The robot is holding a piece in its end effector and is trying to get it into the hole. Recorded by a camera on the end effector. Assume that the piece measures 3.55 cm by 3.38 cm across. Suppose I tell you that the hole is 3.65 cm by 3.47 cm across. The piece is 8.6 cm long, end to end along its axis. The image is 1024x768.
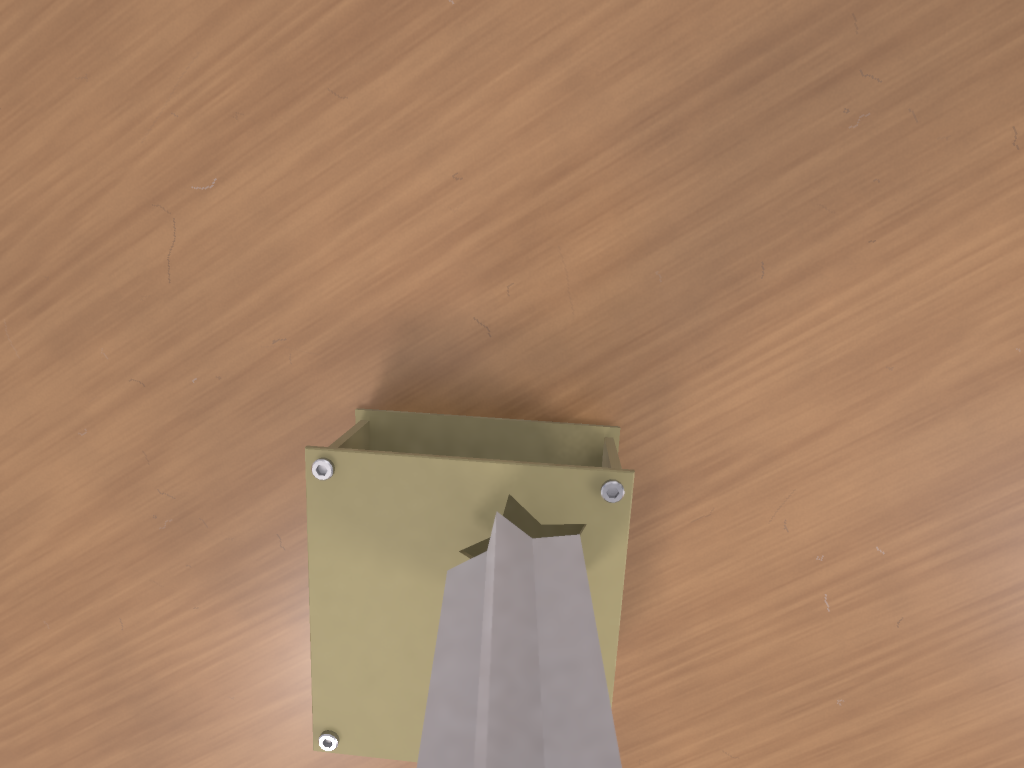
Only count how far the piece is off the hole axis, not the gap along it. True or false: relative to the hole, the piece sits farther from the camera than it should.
False
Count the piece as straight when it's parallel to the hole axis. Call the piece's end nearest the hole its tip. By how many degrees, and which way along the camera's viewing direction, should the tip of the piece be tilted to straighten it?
8° away from the camera
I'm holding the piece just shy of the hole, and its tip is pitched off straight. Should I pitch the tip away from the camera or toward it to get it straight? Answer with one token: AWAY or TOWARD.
AWAY
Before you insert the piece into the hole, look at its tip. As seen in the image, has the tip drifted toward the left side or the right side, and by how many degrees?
The left side, 6 degrees
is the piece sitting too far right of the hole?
no
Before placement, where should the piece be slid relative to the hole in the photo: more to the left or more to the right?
It should be slid more to the right.
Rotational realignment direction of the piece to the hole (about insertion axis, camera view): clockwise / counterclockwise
clockwise
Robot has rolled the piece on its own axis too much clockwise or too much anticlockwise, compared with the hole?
anticlockwise
